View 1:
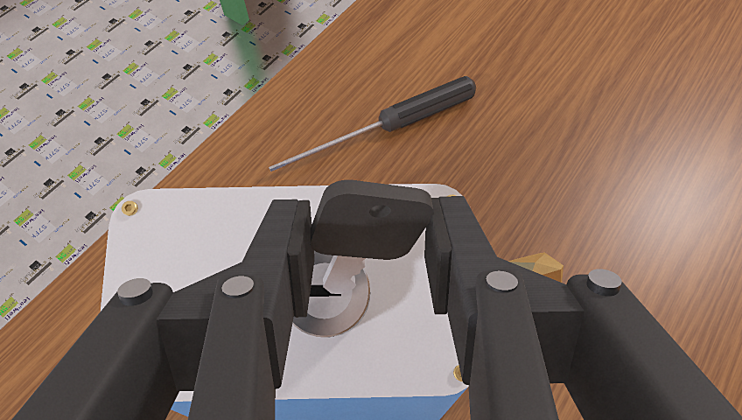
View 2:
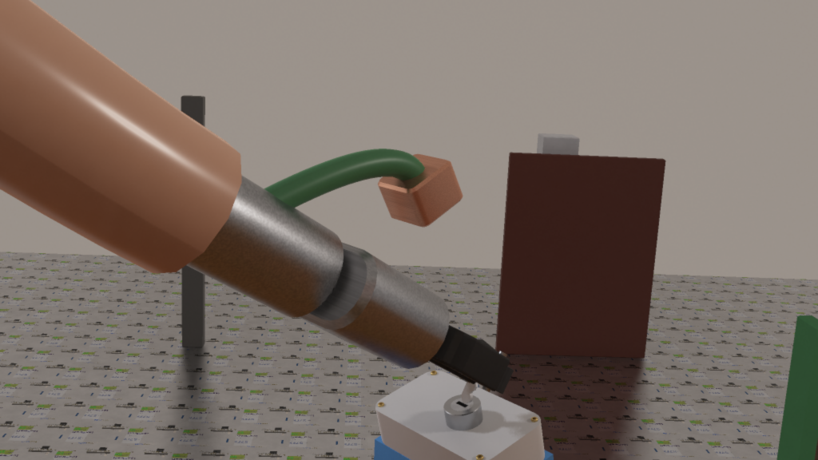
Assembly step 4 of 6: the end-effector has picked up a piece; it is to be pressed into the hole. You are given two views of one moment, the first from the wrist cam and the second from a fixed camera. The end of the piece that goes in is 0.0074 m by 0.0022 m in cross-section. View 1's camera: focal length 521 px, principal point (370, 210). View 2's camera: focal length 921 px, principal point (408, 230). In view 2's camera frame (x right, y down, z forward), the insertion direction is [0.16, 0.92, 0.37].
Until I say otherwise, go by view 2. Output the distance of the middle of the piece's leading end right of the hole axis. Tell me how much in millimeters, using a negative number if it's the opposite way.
+1.7

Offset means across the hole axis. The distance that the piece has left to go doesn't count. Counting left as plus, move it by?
1.7 mm

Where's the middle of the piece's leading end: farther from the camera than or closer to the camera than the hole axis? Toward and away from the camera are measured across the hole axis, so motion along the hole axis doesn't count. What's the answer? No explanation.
Closer

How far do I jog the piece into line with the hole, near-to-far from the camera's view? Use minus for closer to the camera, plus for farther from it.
+2.2 mm

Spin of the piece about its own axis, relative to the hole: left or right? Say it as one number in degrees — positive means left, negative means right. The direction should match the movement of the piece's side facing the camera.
0

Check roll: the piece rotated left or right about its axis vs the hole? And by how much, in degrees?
0 degrees

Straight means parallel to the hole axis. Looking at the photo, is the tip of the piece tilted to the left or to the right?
To the left.

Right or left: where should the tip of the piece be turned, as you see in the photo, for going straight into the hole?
right

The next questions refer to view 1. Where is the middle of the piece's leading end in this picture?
(335, 289)

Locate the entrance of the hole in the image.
(324, 290)

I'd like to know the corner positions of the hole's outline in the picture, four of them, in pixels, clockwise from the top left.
(308, 285), (341, 284), (341, 296), (307, 296)

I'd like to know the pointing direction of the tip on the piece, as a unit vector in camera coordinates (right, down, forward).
[-0.29, 0.57, 0.77]

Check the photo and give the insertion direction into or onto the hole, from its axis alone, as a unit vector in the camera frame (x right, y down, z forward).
[0.00, 0.23, 0.97]

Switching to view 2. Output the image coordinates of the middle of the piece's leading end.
(464, 402)

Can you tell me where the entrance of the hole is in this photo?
(462, 404)

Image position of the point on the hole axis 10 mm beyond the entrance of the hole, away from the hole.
(459, 389)

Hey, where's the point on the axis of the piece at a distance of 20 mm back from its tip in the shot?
(477, 374)

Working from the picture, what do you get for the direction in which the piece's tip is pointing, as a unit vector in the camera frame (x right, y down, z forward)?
[-0.33, 0.88, 0.33]

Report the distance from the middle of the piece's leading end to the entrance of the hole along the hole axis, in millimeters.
2.3

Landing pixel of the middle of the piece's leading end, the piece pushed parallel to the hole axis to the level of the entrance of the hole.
(465, 406)

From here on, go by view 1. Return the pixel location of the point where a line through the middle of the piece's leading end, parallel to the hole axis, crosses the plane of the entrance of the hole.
(336, 290)

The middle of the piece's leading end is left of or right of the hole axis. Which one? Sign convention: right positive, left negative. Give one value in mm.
+2.8

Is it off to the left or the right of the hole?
right
